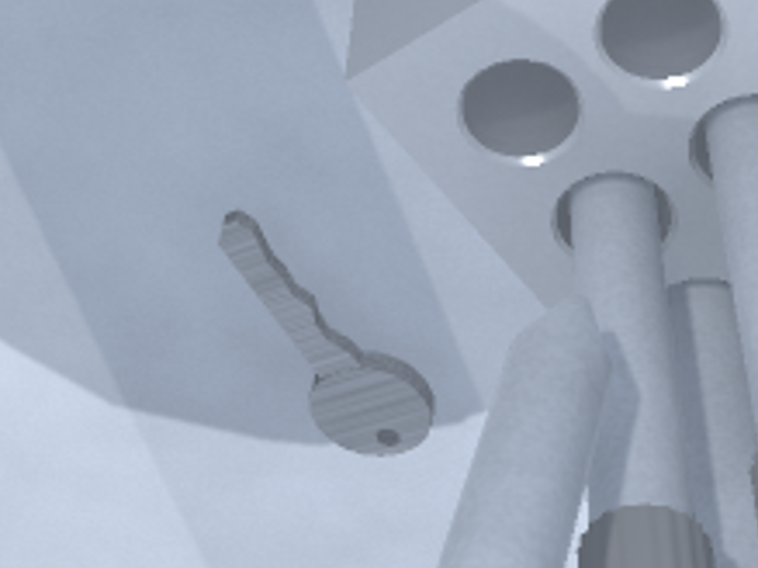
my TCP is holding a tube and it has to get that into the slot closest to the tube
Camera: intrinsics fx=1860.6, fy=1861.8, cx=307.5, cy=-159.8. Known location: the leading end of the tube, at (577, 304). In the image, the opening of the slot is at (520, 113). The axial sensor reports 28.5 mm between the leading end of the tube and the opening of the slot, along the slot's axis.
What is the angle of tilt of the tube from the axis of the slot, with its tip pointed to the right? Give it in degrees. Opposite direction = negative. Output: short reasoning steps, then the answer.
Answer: Tip at (577, 304)
30 mm back along its center line: (508, 542)
If it were straight, that would be at (593, 559)
The difference has a component of 84.3 px to the left
At about 12.6 px/mm, that's 84.3 / 12.6 = 6.7 mm
Its tail end leans asin(6.7 / 30) = 13° that way, so its tip points to the right
Answer: 13
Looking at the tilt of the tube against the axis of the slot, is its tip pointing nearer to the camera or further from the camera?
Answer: Further
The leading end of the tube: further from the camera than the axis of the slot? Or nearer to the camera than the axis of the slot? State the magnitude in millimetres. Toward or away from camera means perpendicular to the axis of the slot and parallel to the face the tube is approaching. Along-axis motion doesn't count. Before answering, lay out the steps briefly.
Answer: Tip at (577, 304), slot at (520, 113)
Gap along the axis ≈ 28.5 mm
Pushed straight in, it lands at (566, 125)
Its miss has a component of 13.0 px further from the camera
Scale that way ≈ 7.66 px/mm
Offset = 13.0 / 7.66 = 1.7 mm
Answer: Further, 1.7 mm
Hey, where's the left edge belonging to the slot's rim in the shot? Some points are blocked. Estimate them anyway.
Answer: (462, 114)
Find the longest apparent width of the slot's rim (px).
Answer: 118 px
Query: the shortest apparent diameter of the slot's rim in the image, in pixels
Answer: 96 px
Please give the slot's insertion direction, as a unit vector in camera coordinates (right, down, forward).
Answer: [0.09, -0.46, 0.89]
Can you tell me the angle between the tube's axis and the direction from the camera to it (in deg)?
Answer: 41°
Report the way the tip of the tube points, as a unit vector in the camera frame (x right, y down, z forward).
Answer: [0.31, -0.42, 0.85]
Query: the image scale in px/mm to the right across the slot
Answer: 9.4
